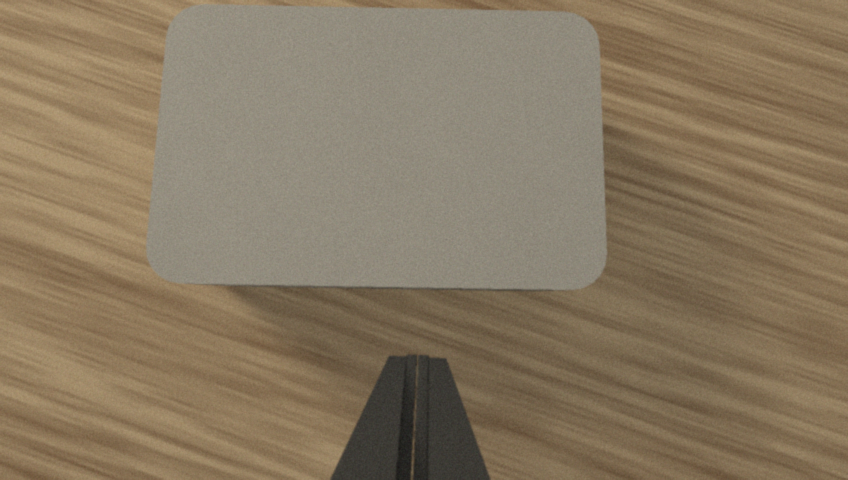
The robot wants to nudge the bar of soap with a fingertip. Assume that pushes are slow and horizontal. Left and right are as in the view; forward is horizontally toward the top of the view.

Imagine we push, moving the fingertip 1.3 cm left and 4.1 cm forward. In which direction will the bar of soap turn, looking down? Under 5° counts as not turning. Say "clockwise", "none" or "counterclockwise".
clockwise
